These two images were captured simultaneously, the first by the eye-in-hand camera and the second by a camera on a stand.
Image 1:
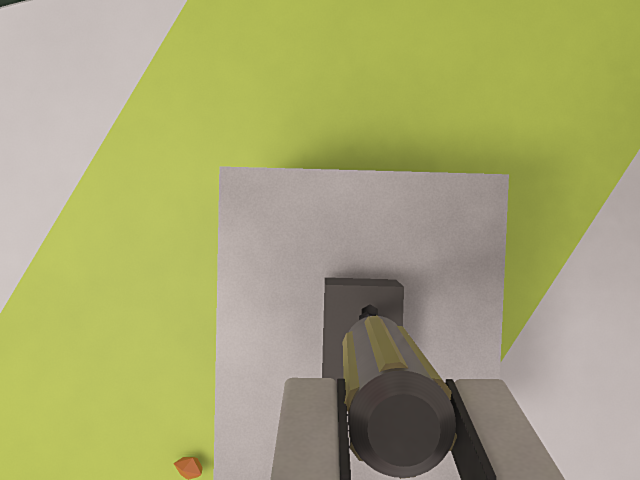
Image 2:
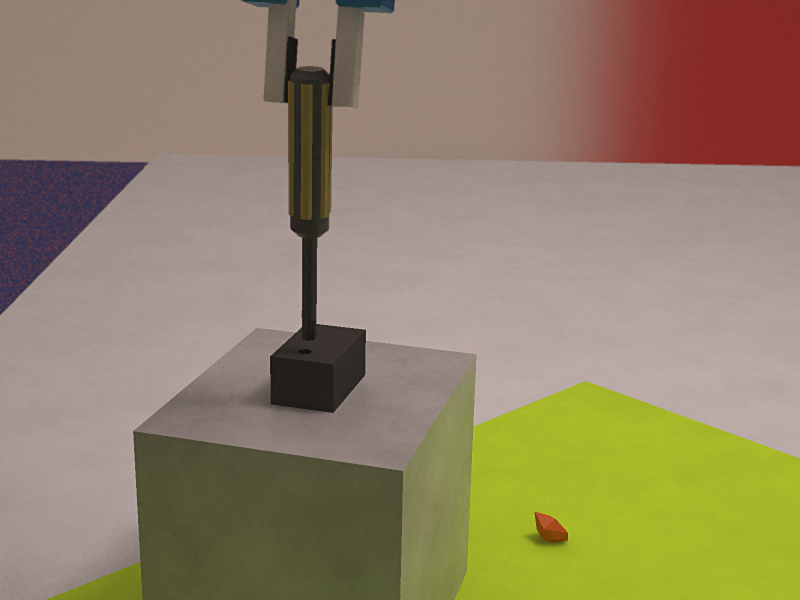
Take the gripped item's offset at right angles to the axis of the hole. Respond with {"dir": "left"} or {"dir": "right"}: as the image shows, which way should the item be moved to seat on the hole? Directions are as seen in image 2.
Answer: {"dir": "left"}
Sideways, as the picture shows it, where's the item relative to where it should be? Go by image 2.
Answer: Too far right
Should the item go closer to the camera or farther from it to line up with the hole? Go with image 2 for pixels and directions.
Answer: Closer
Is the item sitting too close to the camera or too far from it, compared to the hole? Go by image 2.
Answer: Too far
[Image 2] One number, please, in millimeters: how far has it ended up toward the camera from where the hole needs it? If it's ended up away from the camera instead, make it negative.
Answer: -0.8 mm
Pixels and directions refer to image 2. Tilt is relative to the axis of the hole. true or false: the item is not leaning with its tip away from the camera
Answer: false
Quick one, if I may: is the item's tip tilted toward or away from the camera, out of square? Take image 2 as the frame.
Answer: Away
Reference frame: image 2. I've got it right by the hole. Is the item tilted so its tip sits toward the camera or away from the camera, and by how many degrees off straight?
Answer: Tip away from the camera, 4°
